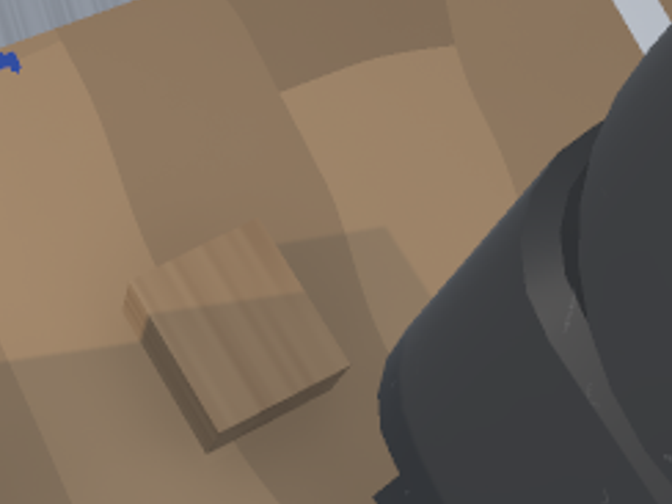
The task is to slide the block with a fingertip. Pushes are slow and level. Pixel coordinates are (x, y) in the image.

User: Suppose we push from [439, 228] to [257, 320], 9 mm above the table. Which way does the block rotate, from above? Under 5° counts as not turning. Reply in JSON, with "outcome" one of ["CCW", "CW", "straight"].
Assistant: {"outcome": "straight"}

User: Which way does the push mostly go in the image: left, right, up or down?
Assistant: left
